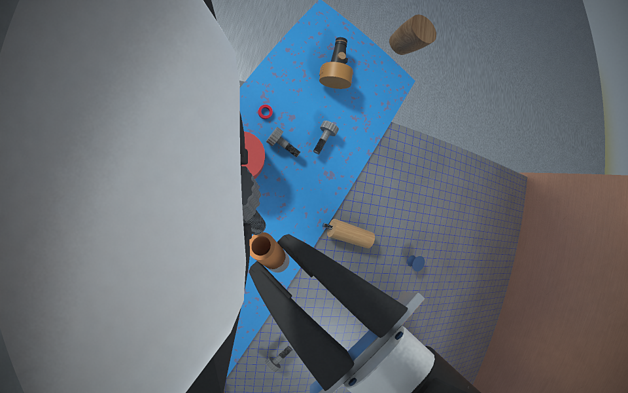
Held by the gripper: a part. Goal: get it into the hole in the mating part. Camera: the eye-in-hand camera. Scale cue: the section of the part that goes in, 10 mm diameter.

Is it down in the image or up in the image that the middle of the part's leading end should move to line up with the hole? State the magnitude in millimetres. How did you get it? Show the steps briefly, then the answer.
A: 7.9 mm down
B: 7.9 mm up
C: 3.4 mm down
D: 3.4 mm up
Tip at [256, 226], hole at [260, 245]
Gap along the axis ≈ 8.7 mm
Pushed straight in, it lands at [261, 231]
Its miss has a component of 14.2 px up in the image
Scale that way ≈ 1.79 px/mm
Offset = 14.2 / 1.79 = 7.9 mm
=> A

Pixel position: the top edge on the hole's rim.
[261, 236]

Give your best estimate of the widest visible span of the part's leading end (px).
19

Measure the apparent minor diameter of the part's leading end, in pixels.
17

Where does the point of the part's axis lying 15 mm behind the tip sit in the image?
[247, 215]

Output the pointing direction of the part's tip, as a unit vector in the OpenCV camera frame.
[0.11, 0.41, 0.90]
